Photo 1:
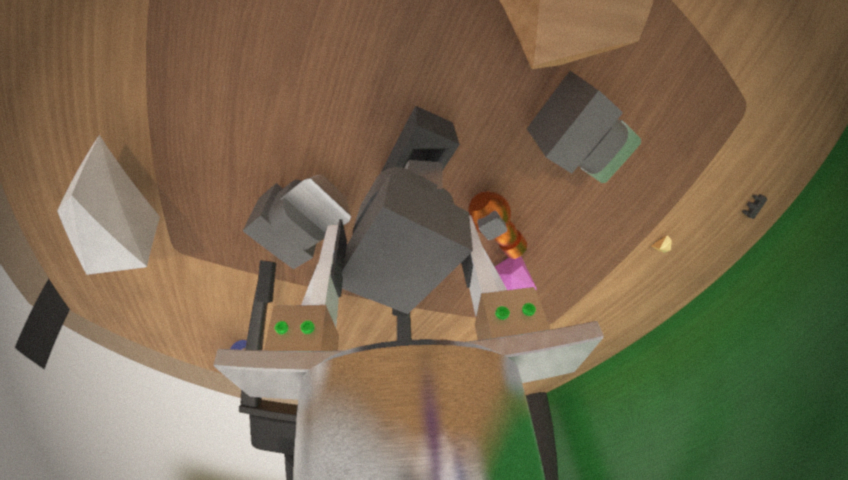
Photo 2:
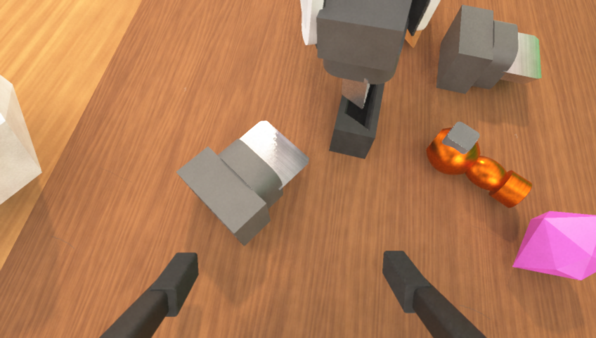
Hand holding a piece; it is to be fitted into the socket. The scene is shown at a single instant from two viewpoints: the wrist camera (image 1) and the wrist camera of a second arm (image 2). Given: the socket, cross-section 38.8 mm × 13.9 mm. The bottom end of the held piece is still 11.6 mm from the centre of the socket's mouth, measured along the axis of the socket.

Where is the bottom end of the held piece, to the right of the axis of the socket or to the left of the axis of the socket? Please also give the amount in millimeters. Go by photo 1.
left, 3.5 mm

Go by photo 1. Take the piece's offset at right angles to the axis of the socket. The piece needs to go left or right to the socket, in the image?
Right

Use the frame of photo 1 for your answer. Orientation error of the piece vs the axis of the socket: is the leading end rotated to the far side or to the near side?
far side
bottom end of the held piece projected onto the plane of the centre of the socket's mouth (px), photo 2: (354, 95)
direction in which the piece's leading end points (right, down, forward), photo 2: [0.08, 0.43, 0.90]

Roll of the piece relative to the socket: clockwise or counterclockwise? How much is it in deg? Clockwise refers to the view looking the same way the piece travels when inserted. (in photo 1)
clockwise, 4.1°

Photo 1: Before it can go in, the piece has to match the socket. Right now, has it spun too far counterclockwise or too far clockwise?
clockwise
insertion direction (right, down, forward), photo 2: [-0.02, 0.41, 0.91]
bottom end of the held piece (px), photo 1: (409, 182)

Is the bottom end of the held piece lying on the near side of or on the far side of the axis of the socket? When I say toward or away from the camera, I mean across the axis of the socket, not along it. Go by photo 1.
near side

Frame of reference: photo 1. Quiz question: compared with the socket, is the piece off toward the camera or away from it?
Toward it

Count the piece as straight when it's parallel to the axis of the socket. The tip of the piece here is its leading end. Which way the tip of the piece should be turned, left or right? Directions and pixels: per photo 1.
It should be turned to the left.

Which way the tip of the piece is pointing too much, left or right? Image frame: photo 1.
It points too much to the right.
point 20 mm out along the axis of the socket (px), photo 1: (417, 197)
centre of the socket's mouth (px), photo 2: (361, 98)
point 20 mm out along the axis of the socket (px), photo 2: (369, 75)
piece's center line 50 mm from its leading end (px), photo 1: (398, 257)
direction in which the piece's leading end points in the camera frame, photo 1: [0.04, -0.68, 0.73]
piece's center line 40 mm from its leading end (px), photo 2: (367, 21)
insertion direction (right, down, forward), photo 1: [-0.05, -0.71, 0.70]
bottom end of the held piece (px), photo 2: (358, 82)
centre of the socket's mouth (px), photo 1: (416, 173)
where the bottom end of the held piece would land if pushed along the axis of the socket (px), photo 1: (409, 169)

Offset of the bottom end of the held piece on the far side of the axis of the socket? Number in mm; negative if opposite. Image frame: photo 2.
0.5
